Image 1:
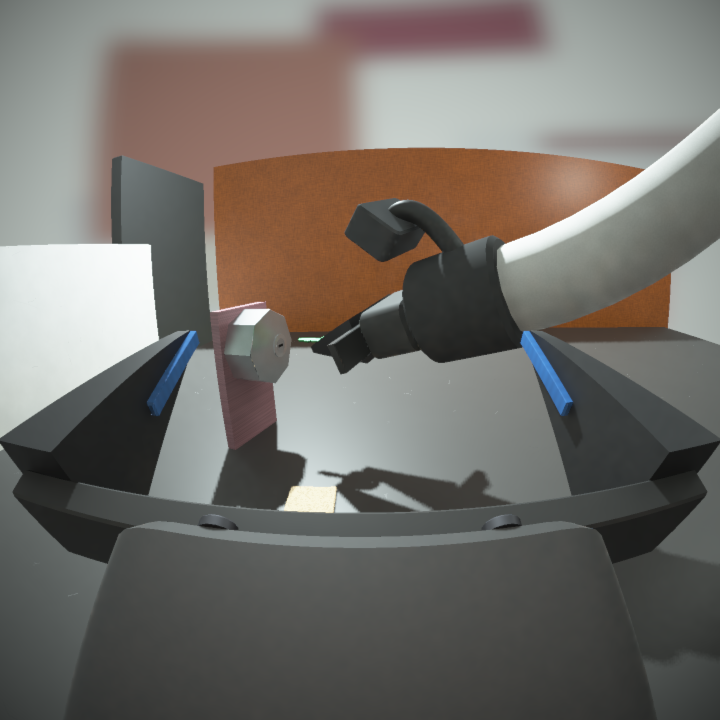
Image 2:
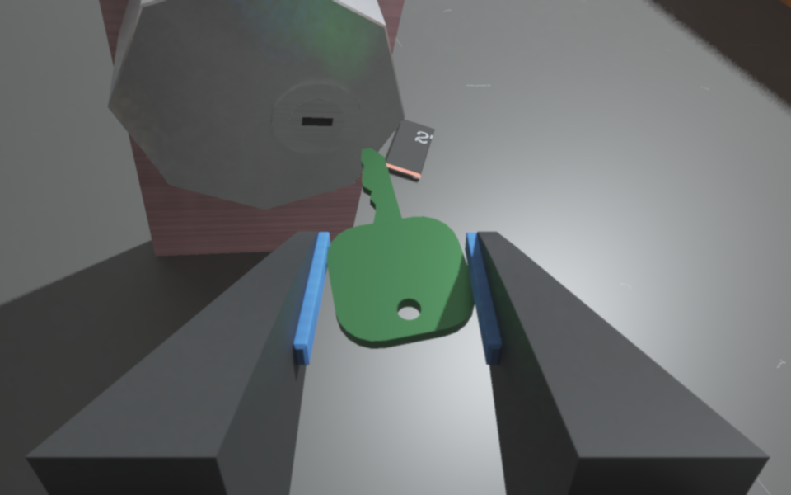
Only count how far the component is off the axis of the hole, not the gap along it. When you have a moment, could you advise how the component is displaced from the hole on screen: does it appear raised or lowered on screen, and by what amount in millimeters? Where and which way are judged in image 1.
Raised, 5.1 mm
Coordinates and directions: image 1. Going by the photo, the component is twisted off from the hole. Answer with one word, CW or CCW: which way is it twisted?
CCW
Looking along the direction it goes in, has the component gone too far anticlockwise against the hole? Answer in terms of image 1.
Yes
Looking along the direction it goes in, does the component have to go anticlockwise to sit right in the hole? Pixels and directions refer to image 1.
No
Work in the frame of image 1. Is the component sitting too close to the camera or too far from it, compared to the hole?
Too far
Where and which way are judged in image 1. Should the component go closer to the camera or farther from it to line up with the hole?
Closer
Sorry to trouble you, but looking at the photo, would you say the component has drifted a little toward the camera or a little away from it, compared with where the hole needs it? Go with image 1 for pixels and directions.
away
